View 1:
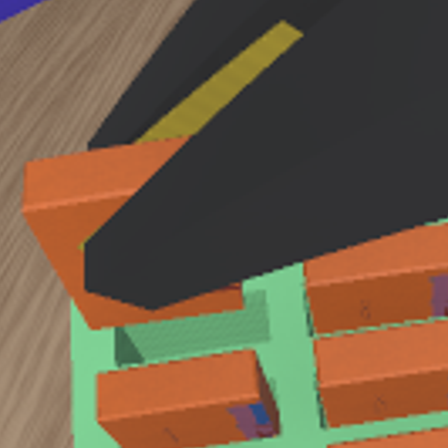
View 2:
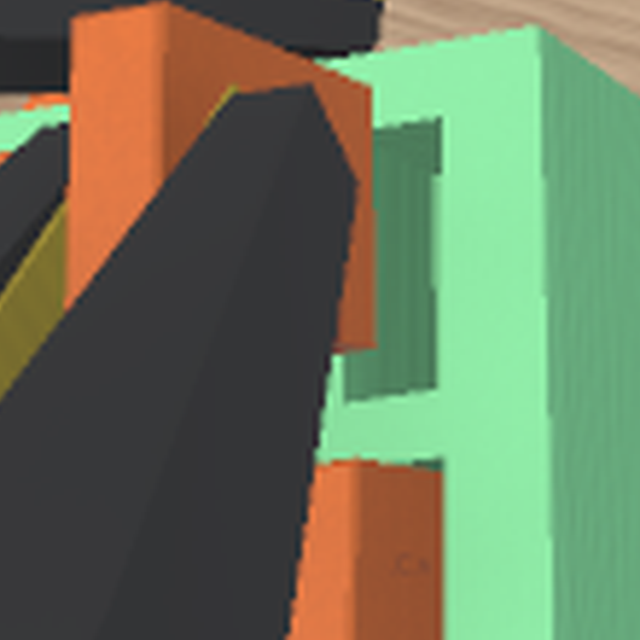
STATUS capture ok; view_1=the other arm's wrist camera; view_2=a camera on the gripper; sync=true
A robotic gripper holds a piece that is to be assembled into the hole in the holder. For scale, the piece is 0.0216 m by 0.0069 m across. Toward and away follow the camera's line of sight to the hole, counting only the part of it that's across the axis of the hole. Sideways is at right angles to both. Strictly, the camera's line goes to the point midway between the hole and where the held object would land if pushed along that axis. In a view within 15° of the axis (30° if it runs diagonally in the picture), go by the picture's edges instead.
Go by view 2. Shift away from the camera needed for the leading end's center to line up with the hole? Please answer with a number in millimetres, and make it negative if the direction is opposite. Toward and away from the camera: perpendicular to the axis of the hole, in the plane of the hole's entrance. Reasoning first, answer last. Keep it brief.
View 2: leading end at (336, 221), hole at (393, 257)
View 1: leading end at (166, 299), hole at (190, 327)
Let g be the gap along the axis, d the offset away from view 2's camera, and s the offset downward in view 2
s ≈ -1.0 mm
In view 2 it looks 5.3 mm out along the axis: 0.48 g + 0.88 d = 5.3
In view 1 it looks 5.1 mm out along the axis: 0.48 g - 0.58 d - 0.66 s = 5.1
Solving: g = 10.0 mm, d = 0.6 mm
Final answer: -0.6
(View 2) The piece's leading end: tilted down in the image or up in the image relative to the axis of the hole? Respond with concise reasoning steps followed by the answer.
Leading end at (336, 221)
30 mm back along its center line: (123, 164)
If it were straight, that would be at (126, 138)
The difference has a component of 25.2 px down in the image
At about 15.31 px/mm, that's 25.2 / 15.31 = 1.6 mm
Its back end leans asin(1.6 / 30) = 3° that way, so its leading end points up in the image
Final answer: Up
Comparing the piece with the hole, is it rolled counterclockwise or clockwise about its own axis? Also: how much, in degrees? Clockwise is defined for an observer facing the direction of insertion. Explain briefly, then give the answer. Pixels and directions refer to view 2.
Across its leading end, its midline runs from (334, 98) to (338, 349)
Matched to the hole, that would run from (334, 98) to (338, 349)
So it's rolled about 0°
Final answer: 0°
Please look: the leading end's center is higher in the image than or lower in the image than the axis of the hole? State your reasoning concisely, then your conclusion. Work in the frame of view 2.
Leading end at (336, 221), hole at (393, 257)
Gap along the axis ≈ 10.0 mm
Pushed straight in, it lands at (392, 243)
Its miss has a component of 12.4 px up in the image
Scale that way ≈ 12.07 px/mm
Offset = 12.4 / 12.07 = 1.0 mm
Final answer: Higher
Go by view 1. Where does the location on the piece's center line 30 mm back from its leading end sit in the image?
(118, 175)
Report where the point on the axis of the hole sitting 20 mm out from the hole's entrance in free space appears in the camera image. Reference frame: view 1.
(156, 262)
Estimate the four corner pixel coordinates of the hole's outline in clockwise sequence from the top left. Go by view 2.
(346, 132), (441, 116), (443, 388), (343, 403)
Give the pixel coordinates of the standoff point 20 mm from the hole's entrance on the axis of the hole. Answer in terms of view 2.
(275, 212)
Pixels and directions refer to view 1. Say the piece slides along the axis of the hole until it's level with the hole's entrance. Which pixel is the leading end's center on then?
(182, 329)
